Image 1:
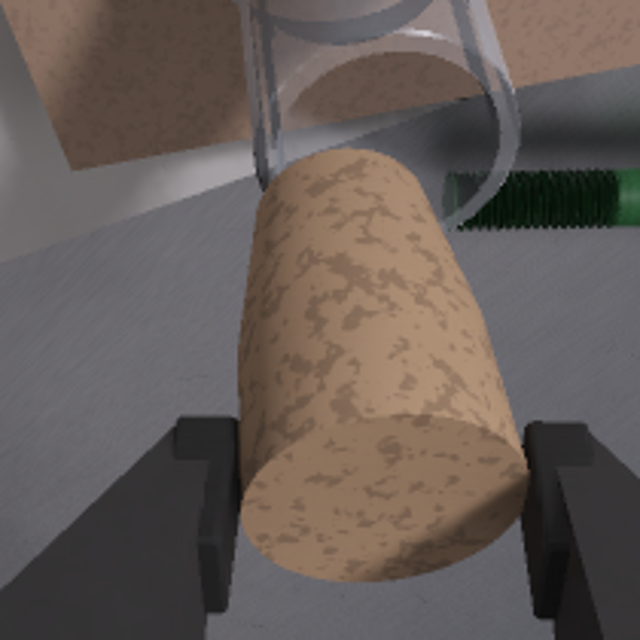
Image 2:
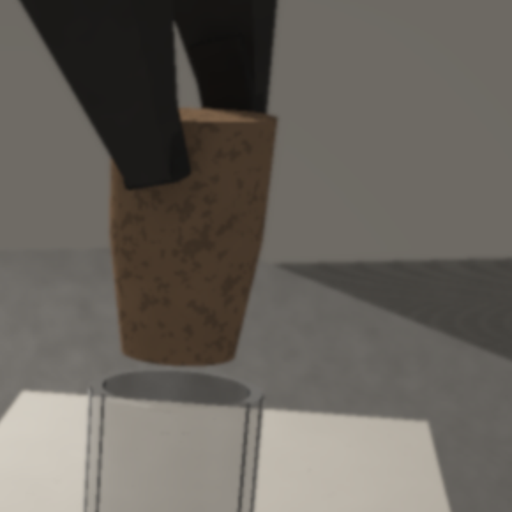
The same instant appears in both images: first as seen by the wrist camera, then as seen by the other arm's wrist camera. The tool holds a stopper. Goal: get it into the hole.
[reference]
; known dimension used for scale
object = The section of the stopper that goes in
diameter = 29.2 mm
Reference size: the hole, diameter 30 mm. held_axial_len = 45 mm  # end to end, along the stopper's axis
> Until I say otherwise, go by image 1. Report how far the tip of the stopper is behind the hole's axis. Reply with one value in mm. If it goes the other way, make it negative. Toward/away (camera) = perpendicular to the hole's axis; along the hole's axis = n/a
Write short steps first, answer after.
Image 1: leading end at (341, 218), hole at (387, 152)
Image 2: leading end at (177, 353), hole at (176, 388)
Let g be the gap along the axis, d the offset away from image 1's camera, and s the offset to the right in image 1
s ≈ -7.5 mm
In image 1 it looks 6.8 mm out along the axis: 0.63 g + 0.77 d + 0.03 s = 6.8
In image 2 it looks 6.9 mm out along the axis: 0.97 g - 0.06 d + 0.24 s = 6.9
Solving: g = 9.1 mm, d = 1.7 mm
=> 1.7
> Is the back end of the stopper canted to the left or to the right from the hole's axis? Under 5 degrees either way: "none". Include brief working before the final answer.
Leading end at (341, 218)
30 mm back along its center line: (368, 395)
If it were straight, that would be at (368, 395)
The difference has a component of 0.0 px to the left
At about 8.75 px/mm, that's 0.0 / 8.75 = 0.0 mm
Its back end leans asin(0.0 / 30) = 0° that way
=> none
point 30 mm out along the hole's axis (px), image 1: (420, 316)
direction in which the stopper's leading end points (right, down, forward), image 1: [-0.10, -0.81, 0.58]
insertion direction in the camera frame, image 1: [-0.10, -0.81, 0.58]
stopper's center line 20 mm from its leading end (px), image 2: (184, 251)
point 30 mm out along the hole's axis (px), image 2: (186, 239)
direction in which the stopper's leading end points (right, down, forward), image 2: [-0.03, 0.94, 0.33]
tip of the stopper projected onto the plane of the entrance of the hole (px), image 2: (175, 397)
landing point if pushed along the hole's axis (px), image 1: (334, 173)
